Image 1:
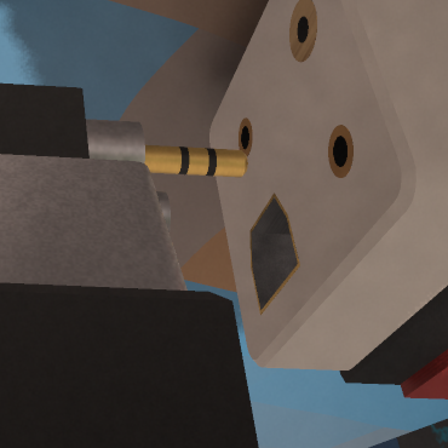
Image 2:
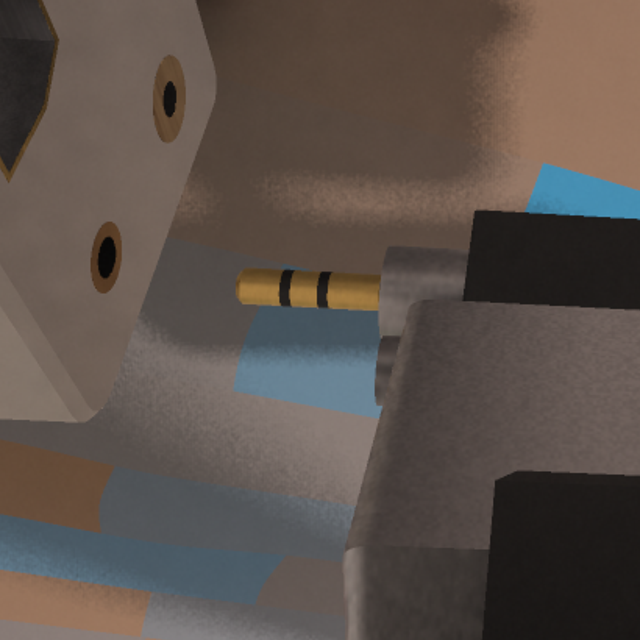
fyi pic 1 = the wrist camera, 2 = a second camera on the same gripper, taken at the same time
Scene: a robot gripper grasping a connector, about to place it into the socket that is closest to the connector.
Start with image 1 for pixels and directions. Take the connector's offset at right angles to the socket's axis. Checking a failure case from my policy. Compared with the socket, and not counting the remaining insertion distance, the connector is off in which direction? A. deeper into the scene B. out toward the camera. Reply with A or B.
B

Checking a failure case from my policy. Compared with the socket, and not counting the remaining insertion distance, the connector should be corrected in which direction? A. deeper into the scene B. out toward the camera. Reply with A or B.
A

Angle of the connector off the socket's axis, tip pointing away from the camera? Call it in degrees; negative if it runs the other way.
0.0

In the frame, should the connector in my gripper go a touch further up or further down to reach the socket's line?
up

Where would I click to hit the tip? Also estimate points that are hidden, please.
(244, 163)

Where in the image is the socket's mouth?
(340, 151)

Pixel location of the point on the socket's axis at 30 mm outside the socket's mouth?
(114, 139)

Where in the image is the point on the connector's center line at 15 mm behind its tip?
(128, 157)

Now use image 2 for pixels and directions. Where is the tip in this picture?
(239, 285)

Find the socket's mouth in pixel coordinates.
(106, 257)

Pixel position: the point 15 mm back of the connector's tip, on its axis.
(397, 293)

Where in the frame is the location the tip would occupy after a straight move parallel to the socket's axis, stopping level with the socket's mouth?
(97, 278)

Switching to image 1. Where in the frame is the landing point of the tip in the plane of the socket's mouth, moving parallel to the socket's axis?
(345, 169)

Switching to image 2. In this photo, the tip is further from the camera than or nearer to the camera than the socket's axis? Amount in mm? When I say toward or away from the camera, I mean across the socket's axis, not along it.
nearer, 1.6 mm

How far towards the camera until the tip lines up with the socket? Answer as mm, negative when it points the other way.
-1.6
